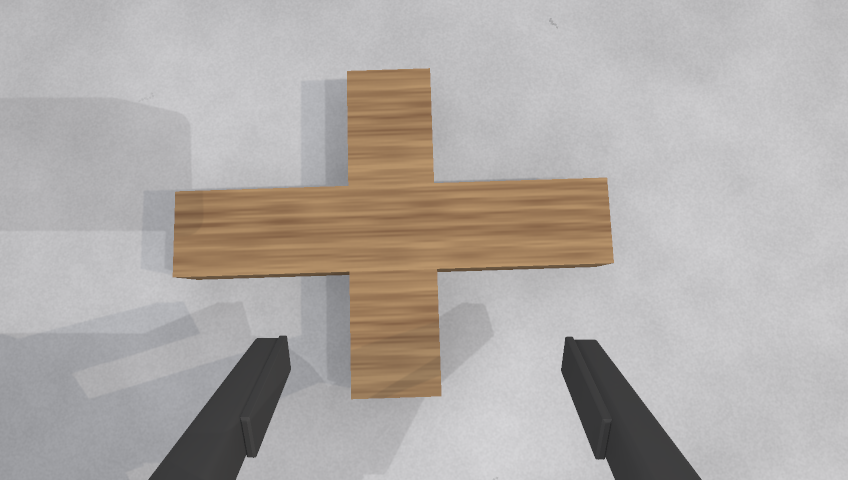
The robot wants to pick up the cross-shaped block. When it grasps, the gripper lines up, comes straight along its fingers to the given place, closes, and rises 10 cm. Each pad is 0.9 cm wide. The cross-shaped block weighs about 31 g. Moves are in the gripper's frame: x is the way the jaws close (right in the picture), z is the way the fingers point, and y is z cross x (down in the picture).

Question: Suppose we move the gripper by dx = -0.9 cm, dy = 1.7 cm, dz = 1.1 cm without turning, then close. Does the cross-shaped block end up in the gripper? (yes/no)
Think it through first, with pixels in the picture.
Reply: Open fingertips: (269, 382) and (505, 383)
Their height above the table: 1.3 cm
Way in: clear.
The fingers overlap it by 0.3 cm from their tips.
Width at the pads: 2.1 cm
Once gripped, the pads press on it head-on.
Weight: about 31 g
Center of mass: (393, 230)
The pads can hold that.
Answer: yes
